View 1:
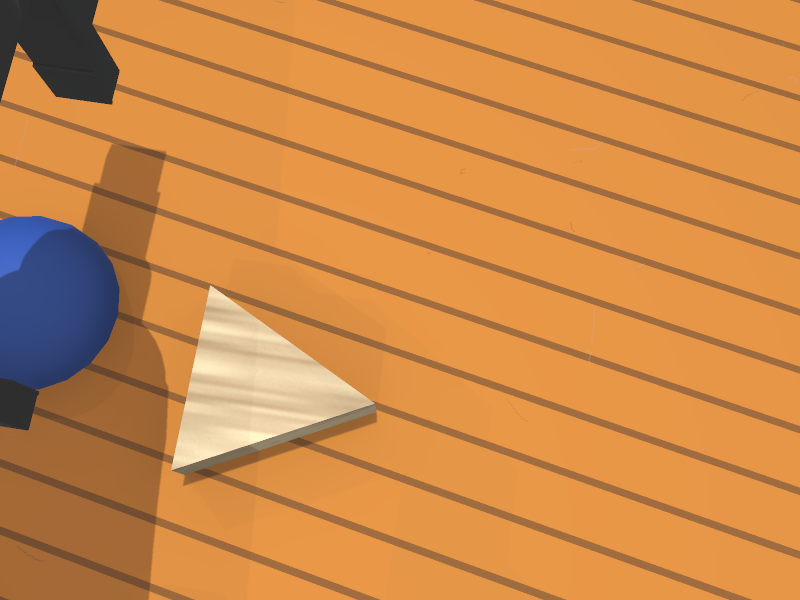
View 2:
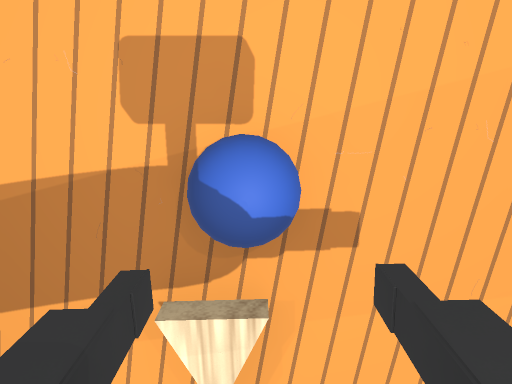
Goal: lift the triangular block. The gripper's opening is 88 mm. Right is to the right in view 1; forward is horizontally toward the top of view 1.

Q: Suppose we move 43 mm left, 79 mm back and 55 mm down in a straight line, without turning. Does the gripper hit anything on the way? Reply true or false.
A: true
